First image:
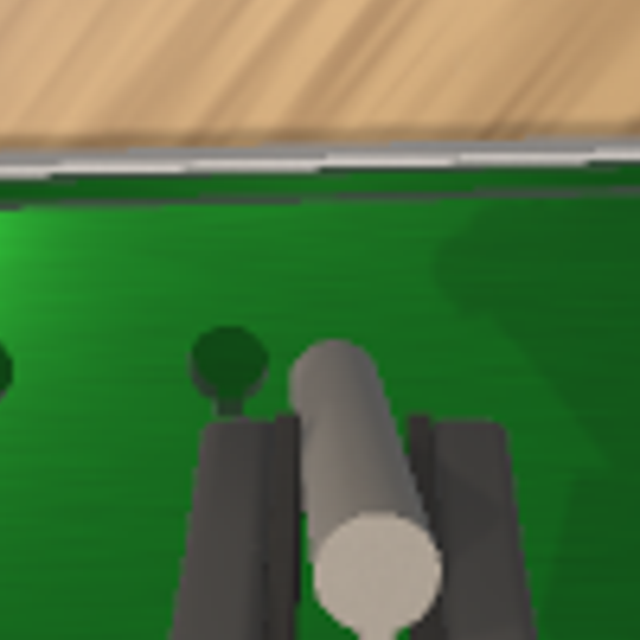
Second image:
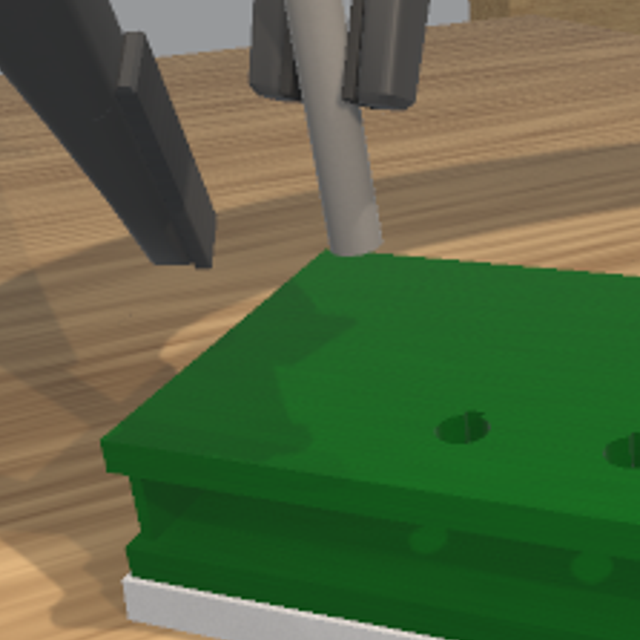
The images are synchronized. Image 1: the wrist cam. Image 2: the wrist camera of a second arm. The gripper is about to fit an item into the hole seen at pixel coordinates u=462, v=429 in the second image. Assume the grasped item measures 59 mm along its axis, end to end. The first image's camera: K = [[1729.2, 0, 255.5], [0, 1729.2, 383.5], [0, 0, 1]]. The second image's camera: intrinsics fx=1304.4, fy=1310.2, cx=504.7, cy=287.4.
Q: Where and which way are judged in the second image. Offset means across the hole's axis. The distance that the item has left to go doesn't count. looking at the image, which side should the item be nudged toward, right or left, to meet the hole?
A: right

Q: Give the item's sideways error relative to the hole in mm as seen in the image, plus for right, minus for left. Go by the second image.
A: -16 mm

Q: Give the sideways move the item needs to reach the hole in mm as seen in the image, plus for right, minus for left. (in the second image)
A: +16 mm

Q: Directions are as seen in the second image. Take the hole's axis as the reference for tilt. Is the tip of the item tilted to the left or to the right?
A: The tip is tilted to the right.
